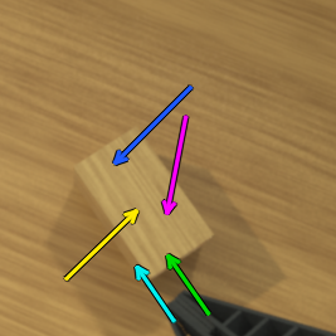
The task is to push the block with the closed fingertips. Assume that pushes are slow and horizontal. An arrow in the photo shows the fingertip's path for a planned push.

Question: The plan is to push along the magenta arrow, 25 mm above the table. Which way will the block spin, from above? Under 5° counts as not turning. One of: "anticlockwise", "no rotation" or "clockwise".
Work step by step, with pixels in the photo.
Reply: The push goes from (185, 117) to (167, 212).
In the photo, it goes mostly down.
The center of mass is at (140, 207).
The push's line passes right of the center of mass.
Pushing down, right of the center of mass, turns it clockwise.
Answer: clockwise
